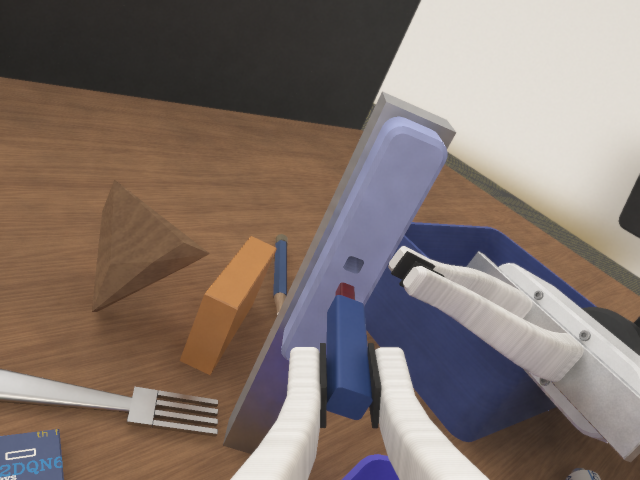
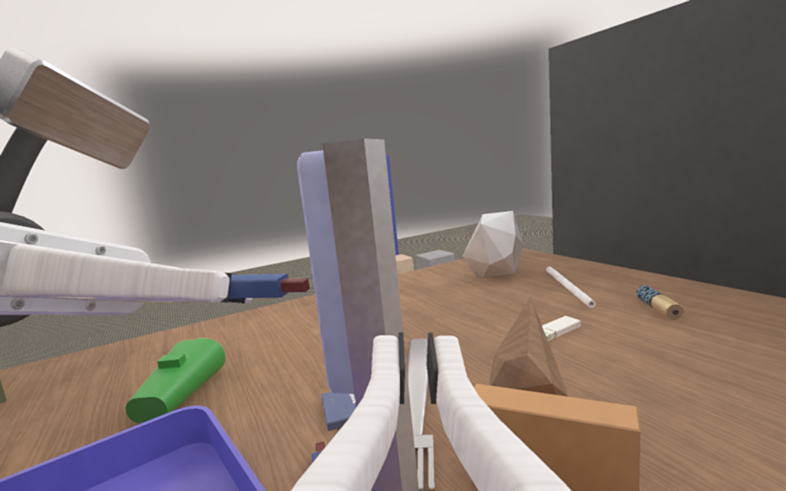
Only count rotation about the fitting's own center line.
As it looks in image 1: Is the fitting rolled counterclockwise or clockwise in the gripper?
clockwise
